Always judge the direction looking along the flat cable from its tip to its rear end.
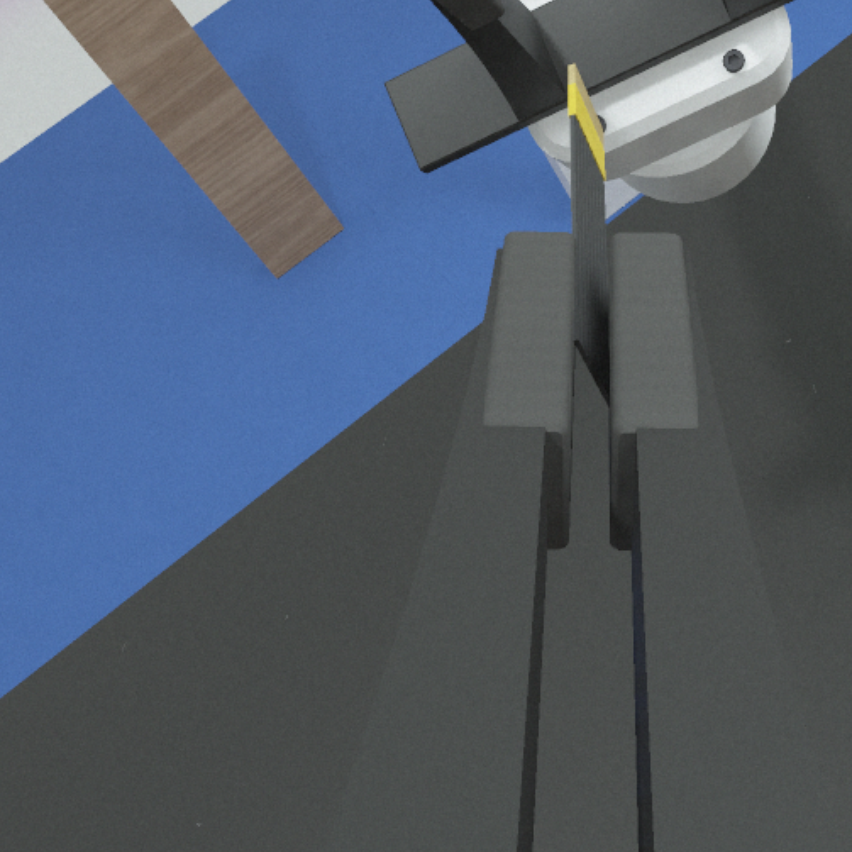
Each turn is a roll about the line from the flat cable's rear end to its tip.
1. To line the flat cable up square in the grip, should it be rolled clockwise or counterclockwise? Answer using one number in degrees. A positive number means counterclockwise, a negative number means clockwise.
+20

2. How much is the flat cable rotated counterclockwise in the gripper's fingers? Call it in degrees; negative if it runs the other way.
-20
